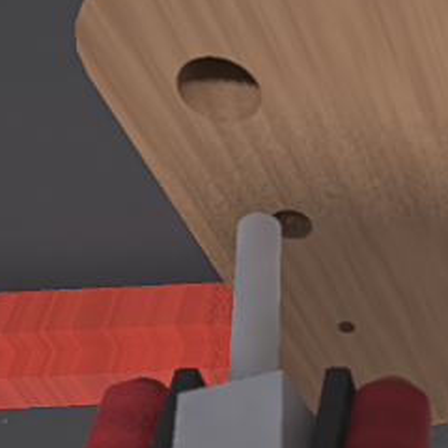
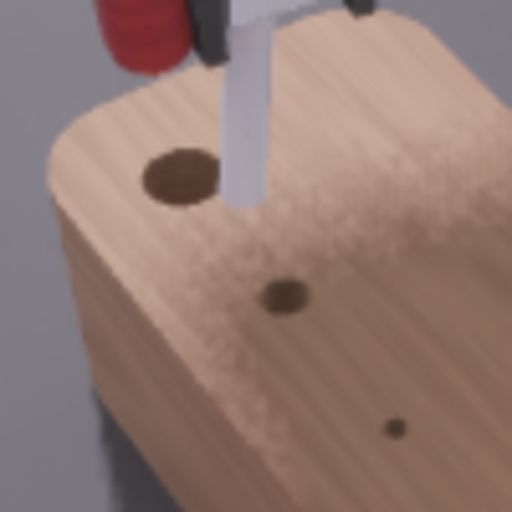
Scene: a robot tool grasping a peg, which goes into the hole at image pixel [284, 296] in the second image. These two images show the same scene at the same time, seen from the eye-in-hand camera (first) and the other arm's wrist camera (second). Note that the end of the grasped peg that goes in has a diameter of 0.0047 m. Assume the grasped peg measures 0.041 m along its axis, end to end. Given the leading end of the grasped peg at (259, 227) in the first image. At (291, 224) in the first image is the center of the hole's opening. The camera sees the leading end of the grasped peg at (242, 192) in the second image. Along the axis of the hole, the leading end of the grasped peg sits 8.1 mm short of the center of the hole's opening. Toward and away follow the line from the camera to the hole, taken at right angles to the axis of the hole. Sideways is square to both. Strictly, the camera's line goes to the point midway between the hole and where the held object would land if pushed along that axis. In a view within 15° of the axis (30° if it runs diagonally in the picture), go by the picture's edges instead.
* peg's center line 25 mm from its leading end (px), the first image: (252, 407)
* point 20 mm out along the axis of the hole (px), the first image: (266, 351)
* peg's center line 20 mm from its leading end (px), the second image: (248, 30)
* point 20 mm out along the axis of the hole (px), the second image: (267, 149)
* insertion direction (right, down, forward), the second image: [0.02, 0.64, 0.77]
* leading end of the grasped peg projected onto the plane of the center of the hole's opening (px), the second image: (249, 250)
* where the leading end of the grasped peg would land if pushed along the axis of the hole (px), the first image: (270, 179)
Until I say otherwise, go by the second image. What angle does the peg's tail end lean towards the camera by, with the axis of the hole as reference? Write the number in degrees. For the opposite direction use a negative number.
-2
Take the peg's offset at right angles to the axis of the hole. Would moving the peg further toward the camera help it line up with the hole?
Yes
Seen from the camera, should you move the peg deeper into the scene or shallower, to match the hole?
Shallower
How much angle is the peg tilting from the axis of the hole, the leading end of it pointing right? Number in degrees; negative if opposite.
-7
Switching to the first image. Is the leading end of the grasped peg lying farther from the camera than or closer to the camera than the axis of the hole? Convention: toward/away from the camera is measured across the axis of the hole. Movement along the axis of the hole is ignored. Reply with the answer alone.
closer
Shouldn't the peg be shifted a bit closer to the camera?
No
